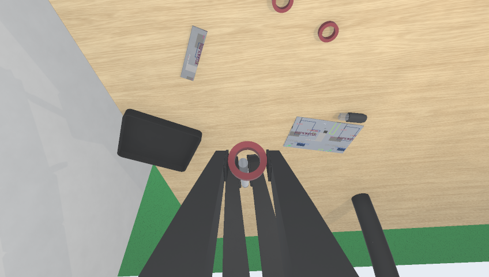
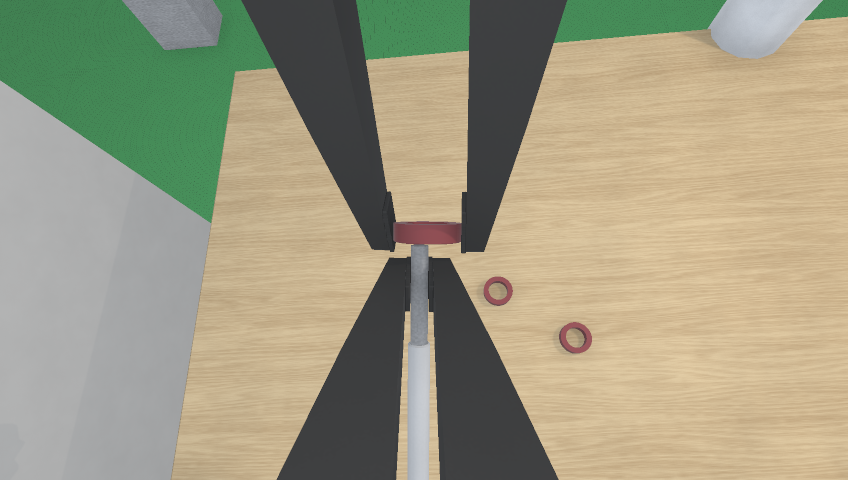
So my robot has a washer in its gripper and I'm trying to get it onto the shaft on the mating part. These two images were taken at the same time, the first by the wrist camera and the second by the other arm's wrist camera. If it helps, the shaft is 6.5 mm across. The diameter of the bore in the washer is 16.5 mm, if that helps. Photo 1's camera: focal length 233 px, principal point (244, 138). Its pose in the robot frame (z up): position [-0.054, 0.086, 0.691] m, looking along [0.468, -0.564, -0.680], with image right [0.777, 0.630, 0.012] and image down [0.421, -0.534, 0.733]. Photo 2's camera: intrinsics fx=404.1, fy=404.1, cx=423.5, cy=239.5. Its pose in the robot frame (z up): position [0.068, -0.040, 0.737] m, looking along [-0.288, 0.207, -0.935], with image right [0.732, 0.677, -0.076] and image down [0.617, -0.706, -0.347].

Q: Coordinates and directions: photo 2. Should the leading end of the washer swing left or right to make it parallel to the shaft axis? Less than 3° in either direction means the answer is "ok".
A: ok

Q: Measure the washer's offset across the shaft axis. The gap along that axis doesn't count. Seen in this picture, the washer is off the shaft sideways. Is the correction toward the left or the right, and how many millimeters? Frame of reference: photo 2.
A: Toward the left, 2.9 mm

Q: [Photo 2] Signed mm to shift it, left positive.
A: 2.9 mm
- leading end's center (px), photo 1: (247, 161)
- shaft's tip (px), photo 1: (243, 162)
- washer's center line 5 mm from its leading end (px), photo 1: (247, 160)
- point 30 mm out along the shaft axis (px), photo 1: (242, 152)
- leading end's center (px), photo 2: (427, 241)
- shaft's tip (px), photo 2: (419, 245)
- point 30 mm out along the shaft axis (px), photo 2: (420, 162)
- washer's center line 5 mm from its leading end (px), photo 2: (427, 227)
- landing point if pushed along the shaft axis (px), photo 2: (427, 245)
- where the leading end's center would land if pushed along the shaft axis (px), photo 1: (247, 162)
